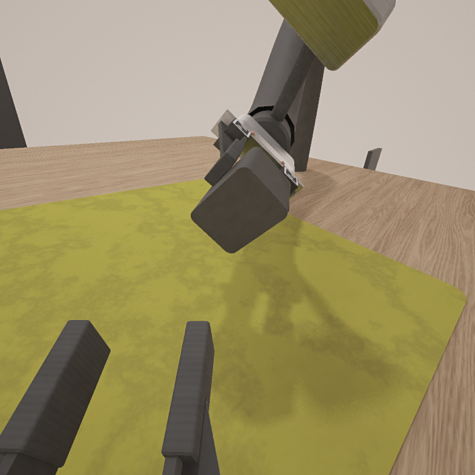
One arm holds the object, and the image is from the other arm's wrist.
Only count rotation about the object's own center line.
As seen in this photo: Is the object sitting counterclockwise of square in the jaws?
No
